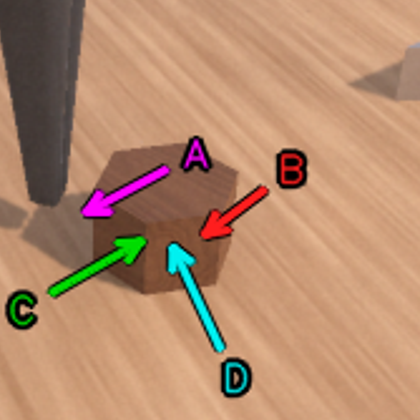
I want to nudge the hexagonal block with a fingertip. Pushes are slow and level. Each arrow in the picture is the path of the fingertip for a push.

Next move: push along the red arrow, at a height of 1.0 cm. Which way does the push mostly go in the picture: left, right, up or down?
left

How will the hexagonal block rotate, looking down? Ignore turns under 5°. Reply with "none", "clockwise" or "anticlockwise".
clockwise
